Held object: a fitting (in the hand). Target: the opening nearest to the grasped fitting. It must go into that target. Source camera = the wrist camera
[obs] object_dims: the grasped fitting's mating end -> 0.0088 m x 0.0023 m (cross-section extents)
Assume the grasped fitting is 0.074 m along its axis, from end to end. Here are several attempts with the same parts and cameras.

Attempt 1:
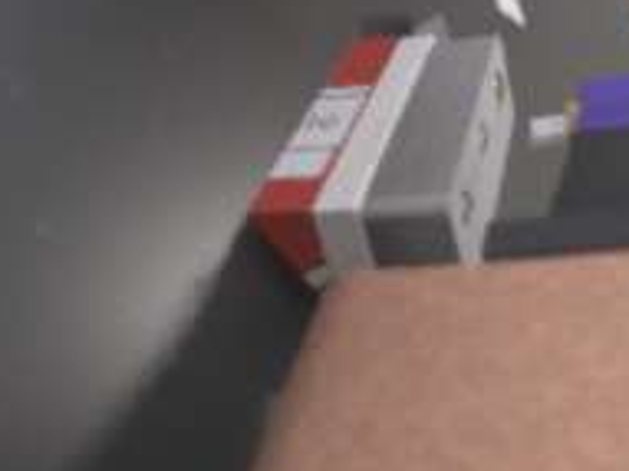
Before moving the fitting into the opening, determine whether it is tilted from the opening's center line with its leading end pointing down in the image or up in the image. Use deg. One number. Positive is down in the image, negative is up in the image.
2.4

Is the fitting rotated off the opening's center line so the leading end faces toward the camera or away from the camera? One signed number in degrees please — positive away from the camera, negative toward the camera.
-3.7

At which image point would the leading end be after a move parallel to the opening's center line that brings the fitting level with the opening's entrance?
[484, 137]

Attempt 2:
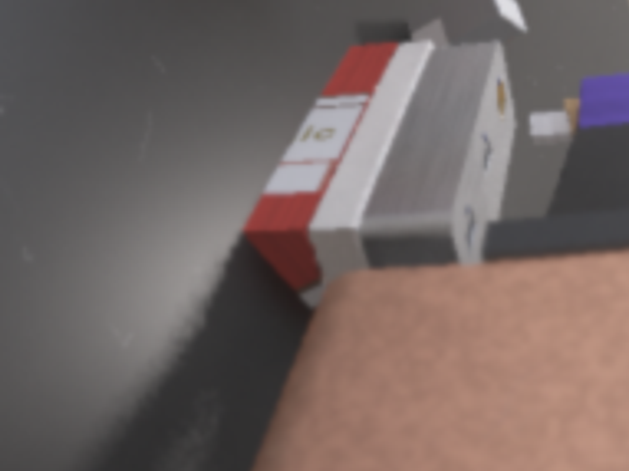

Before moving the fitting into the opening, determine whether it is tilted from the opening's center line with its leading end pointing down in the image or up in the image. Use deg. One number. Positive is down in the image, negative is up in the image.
0.2

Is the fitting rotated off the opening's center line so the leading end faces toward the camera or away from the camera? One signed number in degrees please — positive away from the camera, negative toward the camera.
-10.3

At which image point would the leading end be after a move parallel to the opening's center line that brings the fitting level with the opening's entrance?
[488, 133]
